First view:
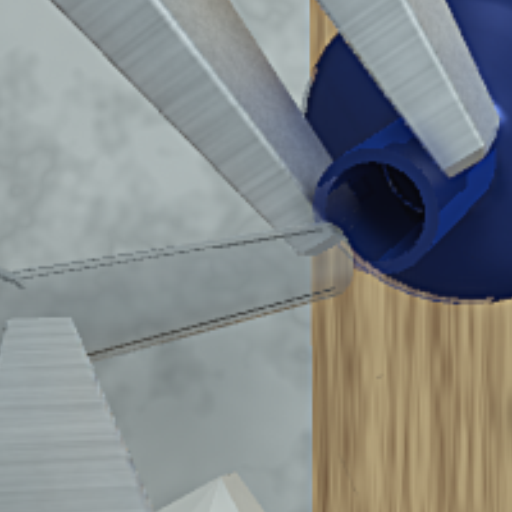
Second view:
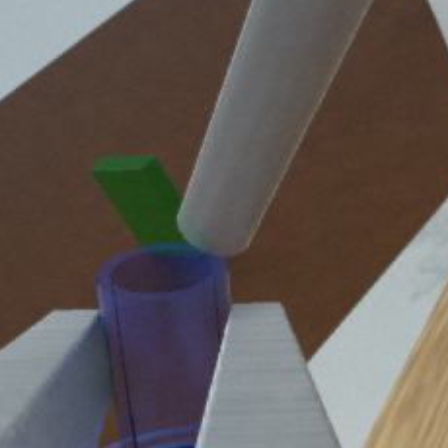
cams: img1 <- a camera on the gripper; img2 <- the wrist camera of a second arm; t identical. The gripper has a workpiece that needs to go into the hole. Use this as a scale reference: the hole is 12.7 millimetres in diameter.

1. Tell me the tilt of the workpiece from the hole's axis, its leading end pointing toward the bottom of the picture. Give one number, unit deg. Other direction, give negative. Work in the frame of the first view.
1
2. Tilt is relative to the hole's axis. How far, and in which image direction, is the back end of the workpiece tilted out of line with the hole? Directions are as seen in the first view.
29° to the left
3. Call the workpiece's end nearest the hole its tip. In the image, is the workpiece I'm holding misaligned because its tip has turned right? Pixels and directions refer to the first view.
Yes
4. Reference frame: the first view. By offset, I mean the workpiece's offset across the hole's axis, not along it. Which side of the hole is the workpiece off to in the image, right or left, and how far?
Left, 4.2 mm
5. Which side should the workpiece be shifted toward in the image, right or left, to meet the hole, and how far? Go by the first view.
Right, 4.2 mm
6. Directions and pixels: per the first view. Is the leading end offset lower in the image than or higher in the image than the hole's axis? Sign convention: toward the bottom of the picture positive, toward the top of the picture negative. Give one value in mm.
5.4
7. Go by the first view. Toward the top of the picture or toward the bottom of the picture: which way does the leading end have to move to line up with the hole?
Up
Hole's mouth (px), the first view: (374, 212)
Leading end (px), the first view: (327, 259)
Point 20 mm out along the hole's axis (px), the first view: (320, 256)
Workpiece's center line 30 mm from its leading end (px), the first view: (124, 303)
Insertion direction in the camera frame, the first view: [0.44, -0.29, 0.85]
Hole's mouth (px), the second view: (162, 270)
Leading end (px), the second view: (214, 228)
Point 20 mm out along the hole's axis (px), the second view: (144, 112)
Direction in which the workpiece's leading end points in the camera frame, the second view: [-0.39, 0.66, 0.65]
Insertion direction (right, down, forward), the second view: [0.01, 0.89, 0.46]
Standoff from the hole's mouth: 4.6 mm
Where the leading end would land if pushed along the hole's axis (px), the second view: (217, 262)
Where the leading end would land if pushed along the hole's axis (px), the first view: (339, 249)
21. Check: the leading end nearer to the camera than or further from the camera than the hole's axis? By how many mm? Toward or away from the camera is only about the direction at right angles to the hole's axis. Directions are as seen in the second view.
Further, 0.9 mm
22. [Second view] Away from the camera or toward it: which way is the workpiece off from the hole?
away
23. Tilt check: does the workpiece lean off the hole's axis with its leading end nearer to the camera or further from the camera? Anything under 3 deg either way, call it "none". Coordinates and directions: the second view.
Further
